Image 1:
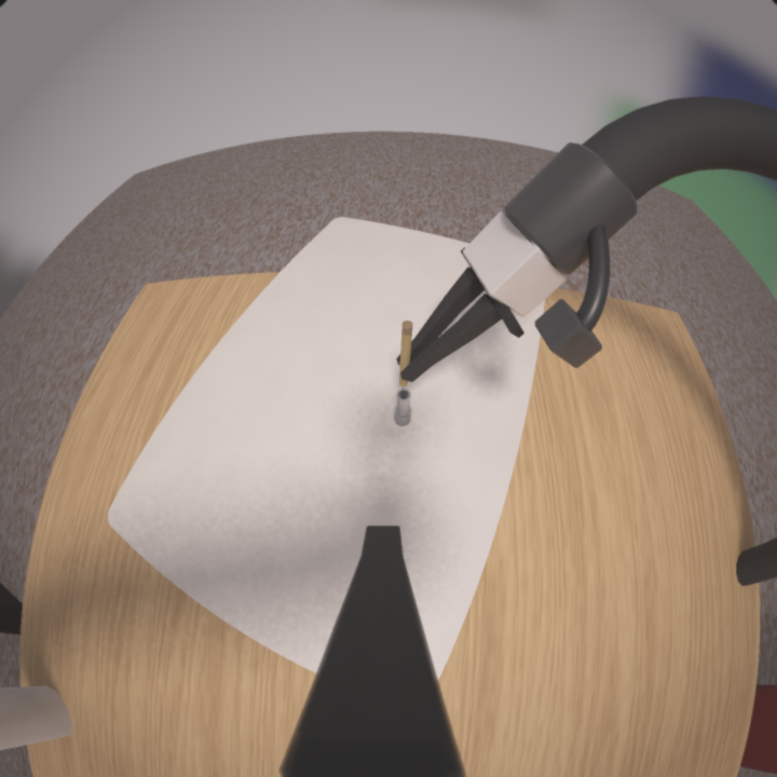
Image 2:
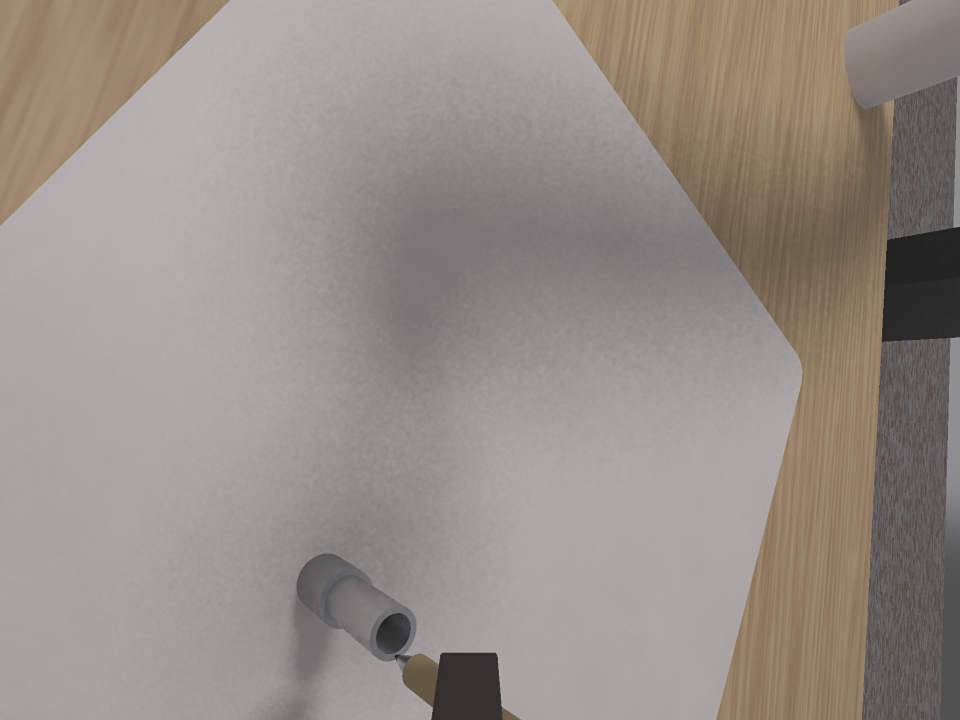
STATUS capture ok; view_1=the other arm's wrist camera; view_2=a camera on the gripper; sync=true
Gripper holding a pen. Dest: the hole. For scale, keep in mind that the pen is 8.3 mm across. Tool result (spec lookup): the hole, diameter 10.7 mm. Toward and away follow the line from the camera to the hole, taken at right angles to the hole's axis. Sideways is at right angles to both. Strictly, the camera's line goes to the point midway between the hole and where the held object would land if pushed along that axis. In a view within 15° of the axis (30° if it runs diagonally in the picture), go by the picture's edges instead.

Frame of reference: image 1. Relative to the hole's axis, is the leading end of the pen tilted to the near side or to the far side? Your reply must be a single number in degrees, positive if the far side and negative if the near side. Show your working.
Leading end at [402, 389]
50 mm back along its center line: [405, 359]
If it were straight, that would be at [404, 357]
The difference has a component of 1.6 px to the near side
At about 0.92 px/mm, that's 1.6 / 0.92 = 1.7 mm
Its rear end leans asin(1.7 / 50) = 2° that way, so its leading end points to the far side
Answer: 2

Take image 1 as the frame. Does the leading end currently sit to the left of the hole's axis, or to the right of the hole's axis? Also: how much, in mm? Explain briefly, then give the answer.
Leading end at [402, 389], hole at [403, 394]
Gap along the axis ≈ 1.5 mm
Pushed straight in, it lands at [402, 389]
Its miss has a component of 1.2 px left
Scale that way ≈ 1.02 px/mm
Offset = 1.2 / 1.02 = 1.2 mm
Answer: 1.2 mm left

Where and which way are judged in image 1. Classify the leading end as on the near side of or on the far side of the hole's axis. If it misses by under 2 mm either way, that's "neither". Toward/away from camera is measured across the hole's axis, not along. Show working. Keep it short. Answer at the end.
Image 1: leading end at [402, 389], hole at [403, 394]
Image 2: leading end at [396, 655], hole at [393, 633]
Let g be the gap along the axis, d the offset away from image 1's camera, and s the offset to the right in image 1
s ≈ -1.2 mm
In image 1 it looks 5.3 mm out along the axis: 0.53 g + 0.85 d = 5.3
In image 2 it looks 4.1 mm across the axis (down is positive): 0.88 d + 0.48 s = 4.1
Solving: g = 1.5 mm, d = 5.3 mm
Answer: far side
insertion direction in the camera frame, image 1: [0.01, 0.53, 0.85]
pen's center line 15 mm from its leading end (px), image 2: [424, 677]
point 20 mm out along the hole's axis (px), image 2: [433, 662]
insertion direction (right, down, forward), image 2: [-0.60, 0.04, 0.80]
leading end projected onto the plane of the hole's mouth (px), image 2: [393, 653]
